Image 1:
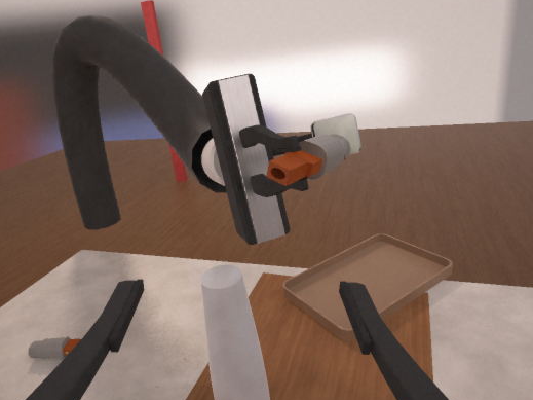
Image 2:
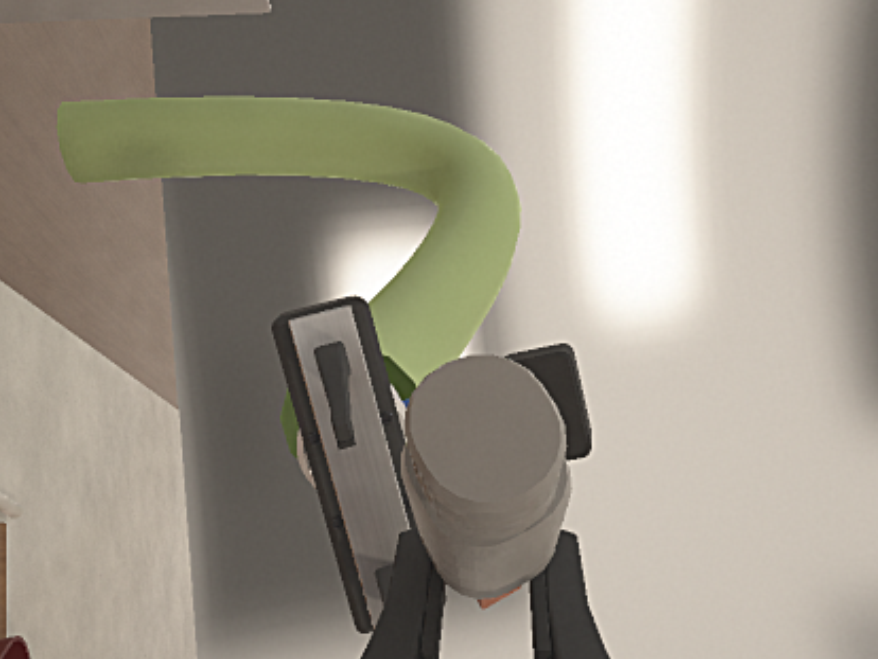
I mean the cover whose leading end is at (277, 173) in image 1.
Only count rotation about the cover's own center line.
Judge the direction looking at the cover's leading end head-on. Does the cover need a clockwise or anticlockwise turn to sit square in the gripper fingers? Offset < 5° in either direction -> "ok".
anticlockwise

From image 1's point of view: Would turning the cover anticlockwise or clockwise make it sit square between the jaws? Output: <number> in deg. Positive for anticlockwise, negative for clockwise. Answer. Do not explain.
+30
